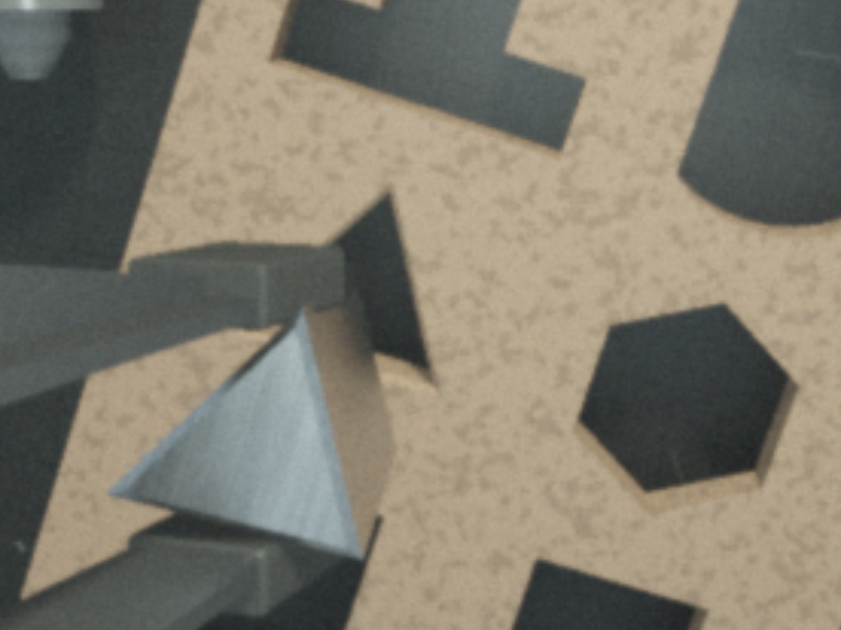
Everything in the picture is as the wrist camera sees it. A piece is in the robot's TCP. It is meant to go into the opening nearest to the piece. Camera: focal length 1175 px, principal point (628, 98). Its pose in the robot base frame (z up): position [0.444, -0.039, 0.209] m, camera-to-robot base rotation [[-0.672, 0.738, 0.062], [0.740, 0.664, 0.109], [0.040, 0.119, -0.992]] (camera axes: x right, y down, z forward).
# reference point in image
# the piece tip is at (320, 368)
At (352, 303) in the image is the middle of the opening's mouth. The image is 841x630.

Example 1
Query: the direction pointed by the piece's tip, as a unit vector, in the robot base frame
[0.15, 0.04, -0.99]

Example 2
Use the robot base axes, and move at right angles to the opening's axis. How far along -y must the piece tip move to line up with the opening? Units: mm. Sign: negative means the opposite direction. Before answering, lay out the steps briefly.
Move right ≈ 3.6 mm, along [-0.67, 0.74, 0.00]
Move toward the bottom of the picture ≈ -7.8 mm, along [0.74, 0.67, 0.00]
y: 3.6 × 0.74 + -7.8 × 0.67 = -2.6 mm
Answer: 2.6

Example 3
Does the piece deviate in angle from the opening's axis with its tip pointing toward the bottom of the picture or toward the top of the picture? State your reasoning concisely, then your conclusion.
Tip at (320, 368)
50 mm back along its center line: (255, 456)
If it were straight, that would be at (225, 516)
The difference has a component of 58.0 px toward the top of the picture
At about 8.18 px/mm, that's 58.0 / 8.18 = 7.1 mm
Its rear end leans asin(7.1 / 50) = 8° that way, so its tip points toward the bottom of the picture
Answer: down

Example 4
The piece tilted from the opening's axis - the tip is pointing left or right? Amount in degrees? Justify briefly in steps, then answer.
Tip at (320, 368)
50 mm back along its center line: (255, 456)
If it were straight, that would be at (225, 516)
The difference has a component of 31.1 px right
At about 8.69 px/mm, that's 31.1 / 8.69 = 3.6 mm
Its rear end leans asin(3.6 / 50) = 4° that way, so its tip points left
Answer: left, 4°

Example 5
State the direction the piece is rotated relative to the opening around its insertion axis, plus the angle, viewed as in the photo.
counterclockwise, 2°

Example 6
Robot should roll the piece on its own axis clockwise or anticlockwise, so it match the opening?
clockwise

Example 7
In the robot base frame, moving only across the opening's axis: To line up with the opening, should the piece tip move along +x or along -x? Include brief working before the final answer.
Move right ≈ 3.6 mm, along [-0.67, 0.74, 0.00]
Move toward the bottom of the picture ≈ -7.8 mm, along [0.74, 0.67, 0.00]
x: 3.6 × -0.67 + -7.8 × 0.74 = -8.2 mm
Answer: -x

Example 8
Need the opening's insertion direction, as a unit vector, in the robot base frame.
[0.00, 0.00, -1.00]

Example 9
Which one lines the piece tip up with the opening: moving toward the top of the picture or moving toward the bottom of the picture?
up

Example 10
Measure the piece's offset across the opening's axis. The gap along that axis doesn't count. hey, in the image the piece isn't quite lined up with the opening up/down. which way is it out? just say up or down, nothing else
down

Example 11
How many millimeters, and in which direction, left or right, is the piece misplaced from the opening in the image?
3.6 mm, left

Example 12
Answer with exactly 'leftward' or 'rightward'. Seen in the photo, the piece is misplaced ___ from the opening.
leftward

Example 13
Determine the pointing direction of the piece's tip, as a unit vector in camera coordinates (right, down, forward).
[-0.11, 0.02, 0.99]

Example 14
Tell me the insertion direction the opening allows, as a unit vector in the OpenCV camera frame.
[-0.04, -0.12, 0.99]

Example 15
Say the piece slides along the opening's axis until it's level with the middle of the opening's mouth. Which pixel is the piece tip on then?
(332, 349)

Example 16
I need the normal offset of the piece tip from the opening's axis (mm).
8.5 mm
